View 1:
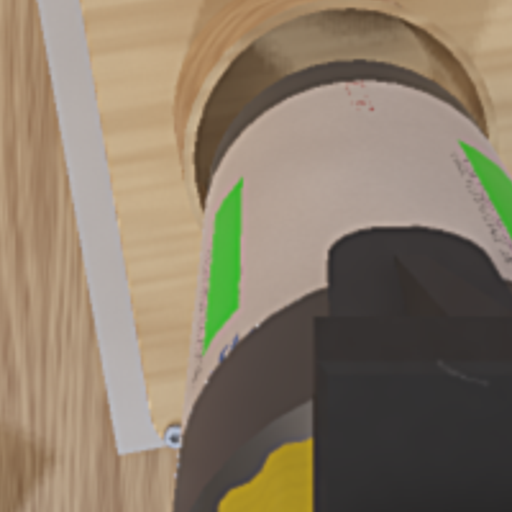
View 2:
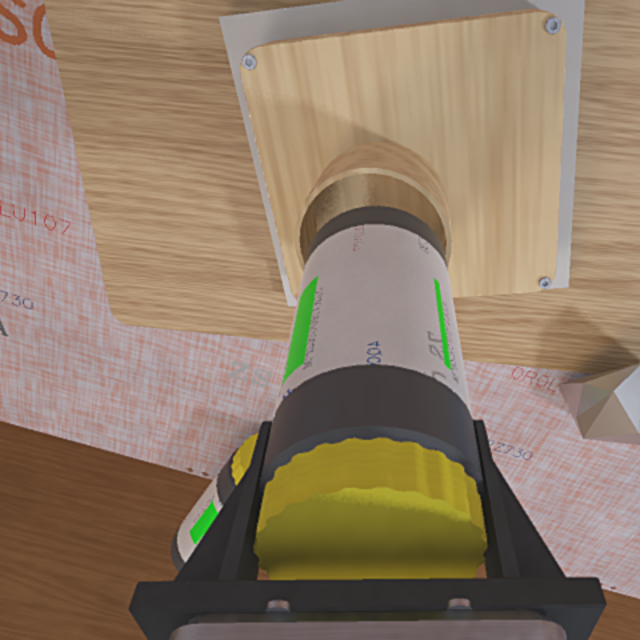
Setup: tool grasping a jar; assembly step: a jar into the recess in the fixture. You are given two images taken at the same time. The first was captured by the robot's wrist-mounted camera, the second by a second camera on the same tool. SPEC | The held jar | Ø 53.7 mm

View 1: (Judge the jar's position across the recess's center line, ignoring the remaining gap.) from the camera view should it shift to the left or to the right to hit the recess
to the right
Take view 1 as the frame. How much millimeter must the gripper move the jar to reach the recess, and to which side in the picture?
1.6 mm to the right
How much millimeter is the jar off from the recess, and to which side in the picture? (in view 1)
1.6 mm to the left
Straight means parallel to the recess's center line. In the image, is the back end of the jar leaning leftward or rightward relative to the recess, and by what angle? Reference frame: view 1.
Leftward, 7°
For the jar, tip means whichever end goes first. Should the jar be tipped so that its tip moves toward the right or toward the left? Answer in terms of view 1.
Its tip should move toward the left.
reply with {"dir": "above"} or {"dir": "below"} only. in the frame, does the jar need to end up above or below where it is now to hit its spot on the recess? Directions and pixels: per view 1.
{"dir": "above"}
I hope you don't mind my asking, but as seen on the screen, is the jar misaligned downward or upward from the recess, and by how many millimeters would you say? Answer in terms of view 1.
Downward, 3.0 mm
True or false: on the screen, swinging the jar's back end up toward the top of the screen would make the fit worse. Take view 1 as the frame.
False
